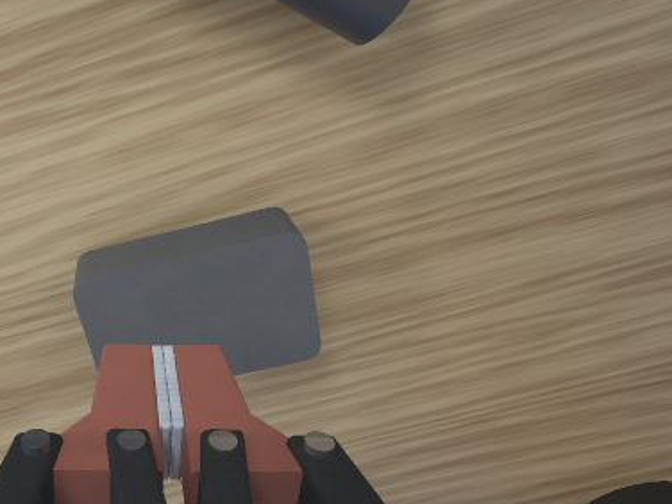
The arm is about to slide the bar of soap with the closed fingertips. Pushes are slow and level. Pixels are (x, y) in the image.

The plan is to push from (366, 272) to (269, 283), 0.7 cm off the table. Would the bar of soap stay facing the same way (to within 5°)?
Yes
